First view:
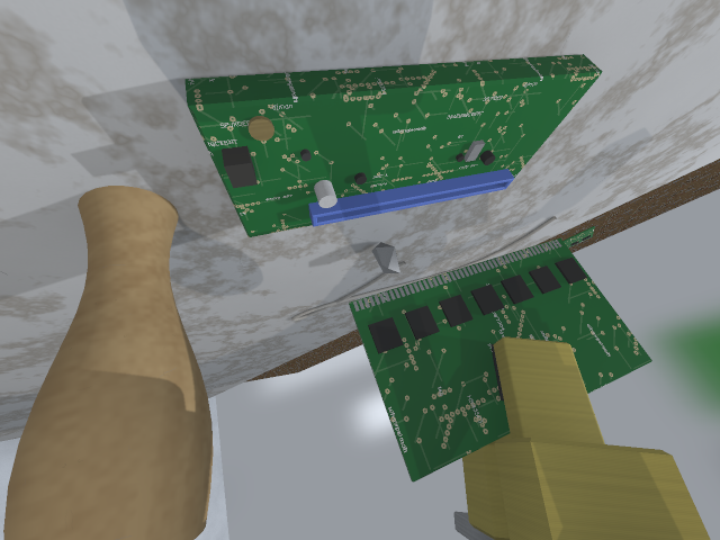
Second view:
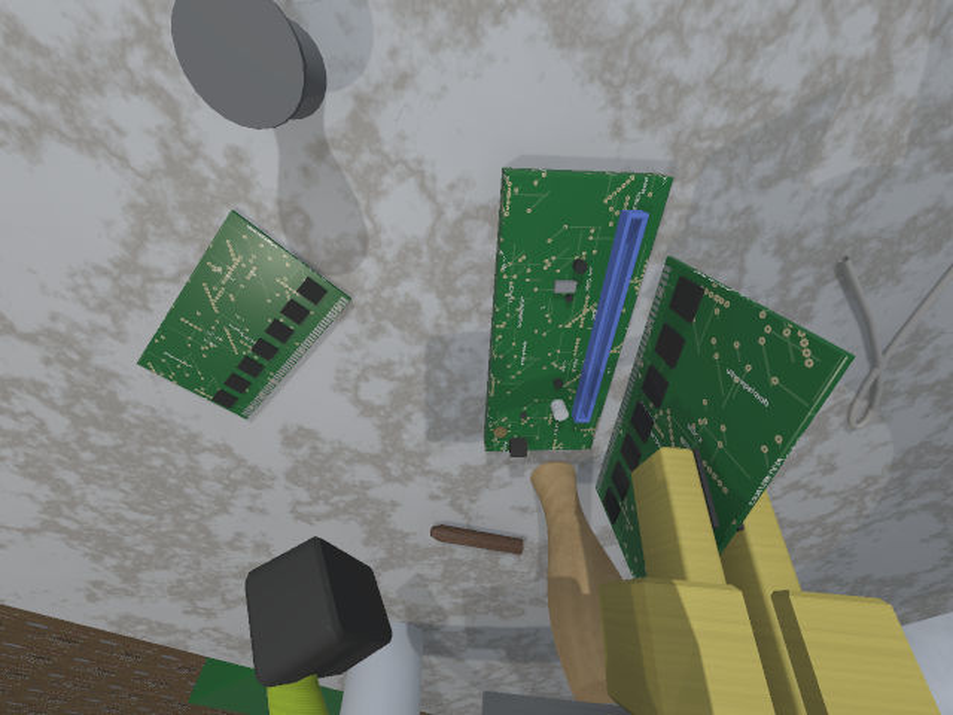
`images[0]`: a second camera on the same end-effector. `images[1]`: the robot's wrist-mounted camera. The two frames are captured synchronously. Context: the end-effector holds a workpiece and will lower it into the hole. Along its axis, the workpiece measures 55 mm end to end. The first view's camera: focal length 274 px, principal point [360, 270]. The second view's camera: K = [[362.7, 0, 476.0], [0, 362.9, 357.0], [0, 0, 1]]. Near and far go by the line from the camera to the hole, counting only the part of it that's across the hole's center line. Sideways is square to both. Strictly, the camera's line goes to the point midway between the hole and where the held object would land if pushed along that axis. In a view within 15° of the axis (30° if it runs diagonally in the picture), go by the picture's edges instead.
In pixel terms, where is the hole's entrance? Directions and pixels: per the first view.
[420, 201]

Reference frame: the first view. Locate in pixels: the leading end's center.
[465, 267]

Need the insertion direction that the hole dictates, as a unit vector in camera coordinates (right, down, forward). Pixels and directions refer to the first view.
[-0.30, -0.87, 0.39]

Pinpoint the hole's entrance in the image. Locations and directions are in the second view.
[605, 336]

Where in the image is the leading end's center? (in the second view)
[625, 394]

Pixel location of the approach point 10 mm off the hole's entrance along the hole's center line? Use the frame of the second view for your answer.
[614, 348]

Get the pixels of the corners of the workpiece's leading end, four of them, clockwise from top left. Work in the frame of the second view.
[663, 265], [669, 265], [599, 482], [596, 482]

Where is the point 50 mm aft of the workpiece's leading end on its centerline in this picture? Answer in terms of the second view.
[712, 521]

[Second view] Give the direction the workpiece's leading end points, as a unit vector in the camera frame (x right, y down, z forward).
[-0.07, -0.52, 0.85]

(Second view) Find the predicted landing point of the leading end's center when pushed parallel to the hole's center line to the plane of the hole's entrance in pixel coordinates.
[589, 337]

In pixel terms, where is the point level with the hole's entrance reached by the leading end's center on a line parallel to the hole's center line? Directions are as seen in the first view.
[425, 190]

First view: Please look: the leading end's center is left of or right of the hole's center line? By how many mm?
right, 4 mm

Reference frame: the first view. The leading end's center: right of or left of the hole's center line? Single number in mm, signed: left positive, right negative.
-4

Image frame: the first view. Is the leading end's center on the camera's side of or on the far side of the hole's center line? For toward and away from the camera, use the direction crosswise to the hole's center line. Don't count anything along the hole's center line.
camera's side

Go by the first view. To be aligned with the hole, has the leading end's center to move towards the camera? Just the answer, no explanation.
no

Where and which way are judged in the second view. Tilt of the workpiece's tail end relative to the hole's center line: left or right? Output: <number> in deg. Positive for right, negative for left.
+1

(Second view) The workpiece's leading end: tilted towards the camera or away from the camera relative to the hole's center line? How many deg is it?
away, 1°
